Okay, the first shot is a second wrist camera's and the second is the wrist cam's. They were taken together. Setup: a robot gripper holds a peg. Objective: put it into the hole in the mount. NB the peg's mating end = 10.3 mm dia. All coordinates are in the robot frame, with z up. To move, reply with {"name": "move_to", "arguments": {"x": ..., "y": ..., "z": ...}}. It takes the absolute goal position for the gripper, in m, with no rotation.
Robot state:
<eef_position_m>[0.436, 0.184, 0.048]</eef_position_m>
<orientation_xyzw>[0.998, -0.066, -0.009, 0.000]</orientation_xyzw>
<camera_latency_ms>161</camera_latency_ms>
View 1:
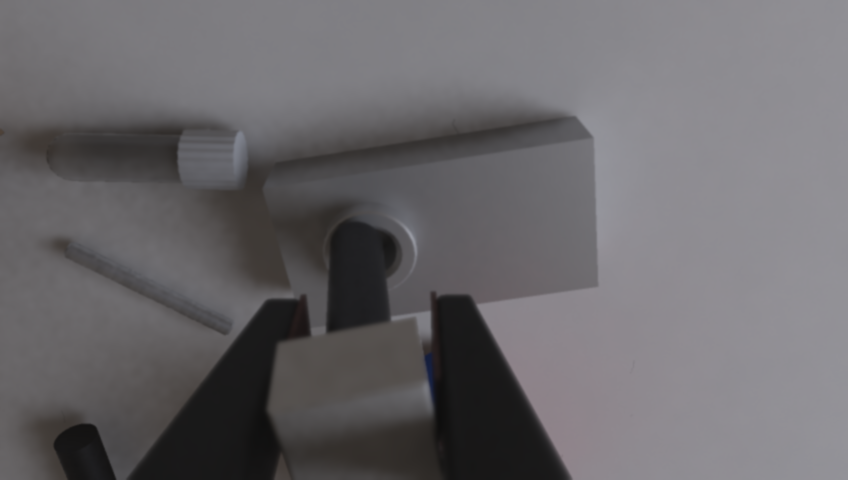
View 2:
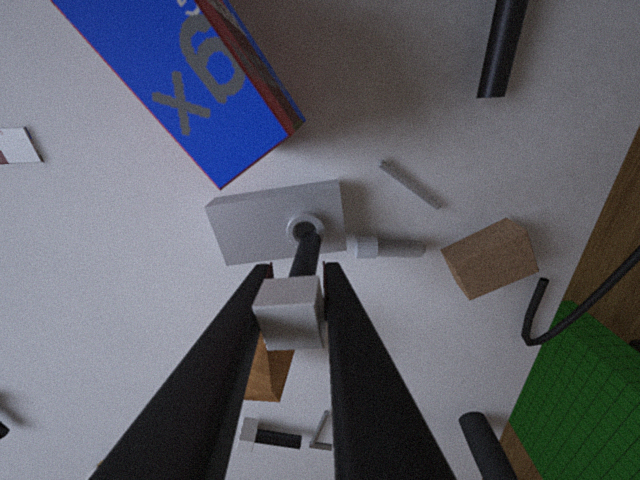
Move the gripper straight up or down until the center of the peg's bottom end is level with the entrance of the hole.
{"name": "move_to", "arguments": {"x": 0.436, "y": 0.184, "z": 0.046}}
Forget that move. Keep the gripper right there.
{"name": "move_to", "arguments": {"x": 0.436, "y": 0.184, "z": 0.048}}
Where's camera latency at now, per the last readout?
161 ms
